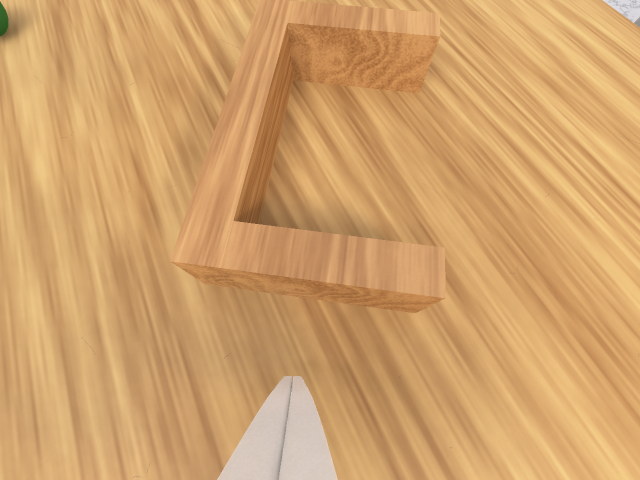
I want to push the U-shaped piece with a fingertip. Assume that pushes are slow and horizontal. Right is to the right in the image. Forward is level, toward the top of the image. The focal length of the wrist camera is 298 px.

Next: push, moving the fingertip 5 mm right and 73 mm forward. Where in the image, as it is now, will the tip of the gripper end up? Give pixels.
[309, 207]

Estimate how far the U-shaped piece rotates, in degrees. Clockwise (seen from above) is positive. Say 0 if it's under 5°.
0
